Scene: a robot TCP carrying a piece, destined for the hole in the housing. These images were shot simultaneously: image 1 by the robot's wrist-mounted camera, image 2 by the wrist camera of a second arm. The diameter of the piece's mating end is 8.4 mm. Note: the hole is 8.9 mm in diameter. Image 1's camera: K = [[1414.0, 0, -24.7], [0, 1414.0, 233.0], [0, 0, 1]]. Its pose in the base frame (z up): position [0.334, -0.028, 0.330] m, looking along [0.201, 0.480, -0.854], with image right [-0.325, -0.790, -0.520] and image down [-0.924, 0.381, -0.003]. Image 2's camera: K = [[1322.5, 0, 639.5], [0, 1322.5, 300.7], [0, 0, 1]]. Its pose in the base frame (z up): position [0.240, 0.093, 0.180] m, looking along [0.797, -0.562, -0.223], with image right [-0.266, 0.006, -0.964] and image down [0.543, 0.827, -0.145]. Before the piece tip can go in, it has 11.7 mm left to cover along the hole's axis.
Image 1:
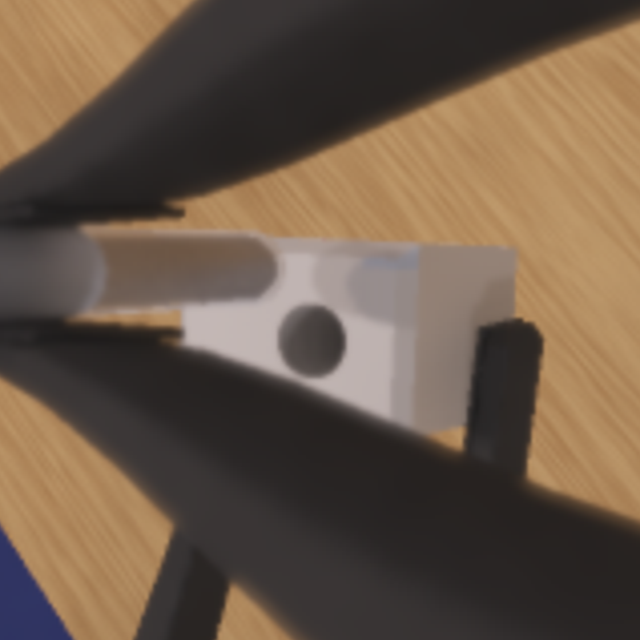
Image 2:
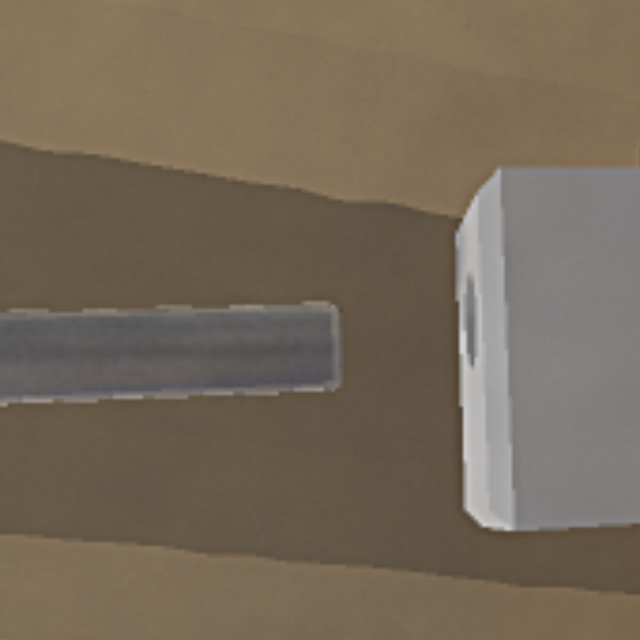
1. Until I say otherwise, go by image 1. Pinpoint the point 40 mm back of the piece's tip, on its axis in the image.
[30, 273]

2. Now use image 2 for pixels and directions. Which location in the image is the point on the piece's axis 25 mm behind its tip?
[60, 355]

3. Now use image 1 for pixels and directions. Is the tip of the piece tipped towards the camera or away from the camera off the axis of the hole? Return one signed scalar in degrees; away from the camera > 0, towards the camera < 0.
-1

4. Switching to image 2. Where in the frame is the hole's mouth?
[470, 319]

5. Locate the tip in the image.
[340, 346]

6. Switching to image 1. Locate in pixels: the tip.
[255, 268]

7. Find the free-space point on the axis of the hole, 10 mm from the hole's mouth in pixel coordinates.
[269, 344]

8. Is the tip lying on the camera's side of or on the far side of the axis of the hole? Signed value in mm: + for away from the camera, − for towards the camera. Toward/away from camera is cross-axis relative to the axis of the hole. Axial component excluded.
0.3

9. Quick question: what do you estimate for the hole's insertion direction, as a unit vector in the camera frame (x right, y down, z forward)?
[0.65, 0.02, 0.76]

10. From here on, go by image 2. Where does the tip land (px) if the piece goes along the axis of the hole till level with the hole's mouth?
[461, 343]

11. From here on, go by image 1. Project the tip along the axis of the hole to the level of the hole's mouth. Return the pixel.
[305, 268]

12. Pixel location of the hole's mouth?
[311, 340]
